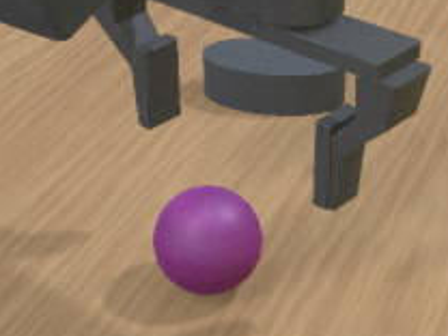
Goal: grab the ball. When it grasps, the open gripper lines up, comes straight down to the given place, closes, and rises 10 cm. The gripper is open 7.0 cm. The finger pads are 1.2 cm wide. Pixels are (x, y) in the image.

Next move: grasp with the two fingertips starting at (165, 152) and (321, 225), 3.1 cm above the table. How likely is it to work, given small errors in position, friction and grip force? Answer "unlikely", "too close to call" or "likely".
unlikely
